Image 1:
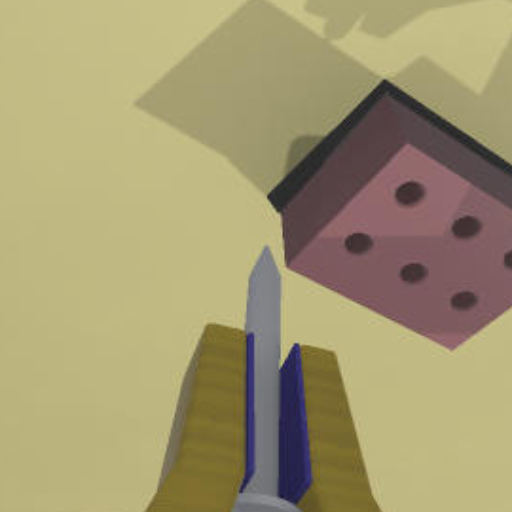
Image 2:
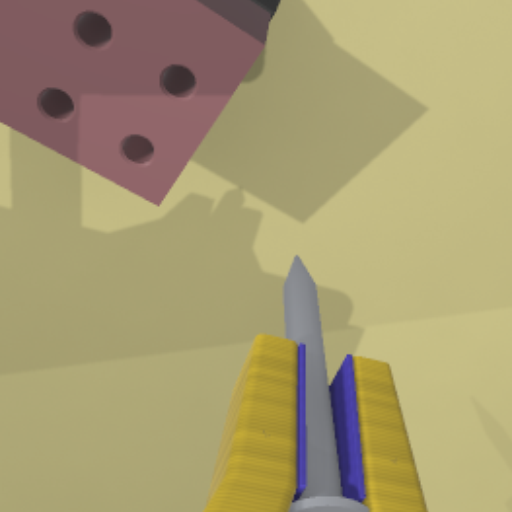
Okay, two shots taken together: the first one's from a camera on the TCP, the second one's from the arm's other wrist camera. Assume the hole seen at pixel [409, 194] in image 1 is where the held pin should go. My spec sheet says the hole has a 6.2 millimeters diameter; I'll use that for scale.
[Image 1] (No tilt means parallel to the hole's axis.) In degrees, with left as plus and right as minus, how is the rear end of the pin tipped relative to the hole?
+3°

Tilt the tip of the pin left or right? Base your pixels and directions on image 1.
Left

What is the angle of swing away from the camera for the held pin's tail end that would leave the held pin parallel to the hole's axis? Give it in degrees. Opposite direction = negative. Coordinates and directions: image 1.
2

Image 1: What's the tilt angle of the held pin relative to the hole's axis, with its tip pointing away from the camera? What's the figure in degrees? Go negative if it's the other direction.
2

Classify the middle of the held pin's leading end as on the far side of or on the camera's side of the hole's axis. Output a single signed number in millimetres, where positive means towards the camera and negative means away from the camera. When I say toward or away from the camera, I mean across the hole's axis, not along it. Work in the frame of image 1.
15.5

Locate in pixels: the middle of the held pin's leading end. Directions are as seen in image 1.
(266, 247)

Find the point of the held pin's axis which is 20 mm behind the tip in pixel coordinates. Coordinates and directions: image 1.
(262, 336)

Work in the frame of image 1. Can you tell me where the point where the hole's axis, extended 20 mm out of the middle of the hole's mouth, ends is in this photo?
(434, 258)

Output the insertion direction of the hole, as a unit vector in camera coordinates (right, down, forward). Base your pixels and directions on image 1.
[-0.01, -0.60, 0.80]

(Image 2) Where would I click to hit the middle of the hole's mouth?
(137, 150)

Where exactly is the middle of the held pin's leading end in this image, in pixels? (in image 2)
(296, 257)

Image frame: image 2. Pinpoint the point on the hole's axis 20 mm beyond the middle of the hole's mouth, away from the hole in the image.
(110, 204)

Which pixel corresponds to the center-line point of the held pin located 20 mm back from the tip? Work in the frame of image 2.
(304, 345)

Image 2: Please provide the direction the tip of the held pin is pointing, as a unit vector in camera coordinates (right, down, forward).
[-0.06, -0.54, 0.84]

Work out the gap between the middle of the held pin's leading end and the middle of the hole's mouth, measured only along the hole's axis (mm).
24.6

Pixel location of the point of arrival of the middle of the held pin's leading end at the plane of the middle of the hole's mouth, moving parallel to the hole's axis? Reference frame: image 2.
(298, 183)

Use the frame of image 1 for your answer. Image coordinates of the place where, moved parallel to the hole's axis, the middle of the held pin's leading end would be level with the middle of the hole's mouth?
(262, 167)
